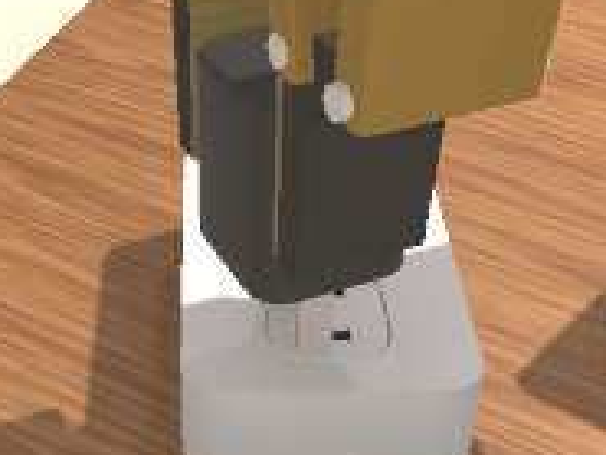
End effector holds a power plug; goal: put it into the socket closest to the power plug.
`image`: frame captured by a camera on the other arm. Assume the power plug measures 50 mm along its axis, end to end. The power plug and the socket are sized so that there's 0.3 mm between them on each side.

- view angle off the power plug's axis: 52 deg
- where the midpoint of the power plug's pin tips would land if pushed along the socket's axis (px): (296, 325)
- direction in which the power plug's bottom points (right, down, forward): [-0.01, 0.78, 0.62]

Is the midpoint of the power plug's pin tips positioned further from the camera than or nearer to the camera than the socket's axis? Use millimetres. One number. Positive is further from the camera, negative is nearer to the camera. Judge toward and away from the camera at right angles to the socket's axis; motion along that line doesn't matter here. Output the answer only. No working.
-4.1

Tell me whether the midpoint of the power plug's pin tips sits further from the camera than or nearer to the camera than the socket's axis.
nearer
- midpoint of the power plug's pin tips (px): (296, 324)

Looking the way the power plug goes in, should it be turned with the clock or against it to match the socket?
With it

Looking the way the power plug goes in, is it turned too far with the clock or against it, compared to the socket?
Against it

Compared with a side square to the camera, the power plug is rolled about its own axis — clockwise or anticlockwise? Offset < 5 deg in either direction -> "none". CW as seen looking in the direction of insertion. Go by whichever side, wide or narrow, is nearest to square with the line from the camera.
anticlockwise

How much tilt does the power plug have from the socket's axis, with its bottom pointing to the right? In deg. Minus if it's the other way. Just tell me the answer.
0
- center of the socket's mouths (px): (326, 312)
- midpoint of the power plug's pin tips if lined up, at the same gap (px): (326, 311)
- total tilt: 0 deg
